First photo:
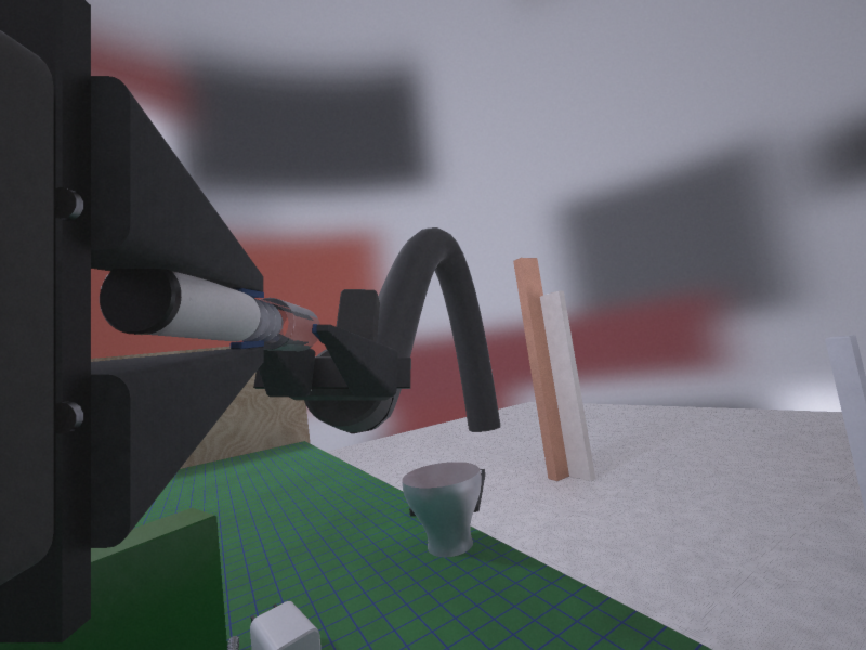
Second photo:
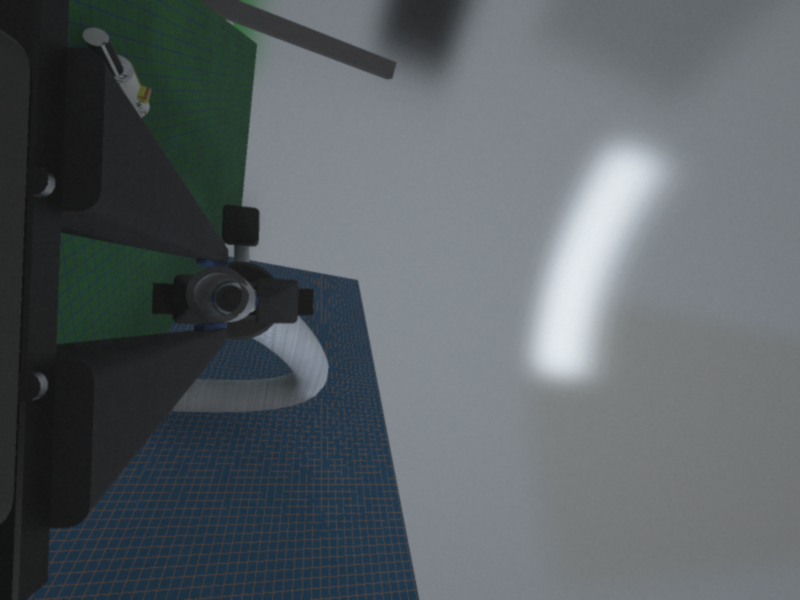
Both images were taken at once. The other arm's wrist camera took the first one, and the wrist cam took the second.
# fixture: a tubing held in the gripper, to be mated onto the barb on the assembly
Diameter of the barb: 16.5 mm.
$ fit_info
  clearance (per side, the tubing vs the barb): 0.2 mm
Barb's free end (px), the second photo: (230, 298)
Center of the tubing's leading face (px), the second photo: (230, 298)
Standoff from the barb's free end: 0.5 mm
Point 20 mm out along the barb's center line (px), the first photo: (286, 327)
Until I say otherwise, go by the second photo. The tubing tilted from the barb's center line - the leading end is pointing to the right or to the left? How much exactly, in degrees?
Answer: 0 deg
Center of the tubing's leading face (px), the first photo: (268, 323)
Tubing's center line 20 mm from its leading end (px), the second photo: (223, 296)
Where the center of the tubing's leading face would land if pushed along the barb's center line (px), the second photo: (230, 298)
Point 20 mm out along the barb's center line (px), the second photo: (223, 298)
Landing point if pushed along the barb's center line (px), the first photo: (268, 323)
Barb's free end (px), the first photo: (267, 323)
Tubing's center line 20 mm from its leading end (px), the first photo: (288, 327)
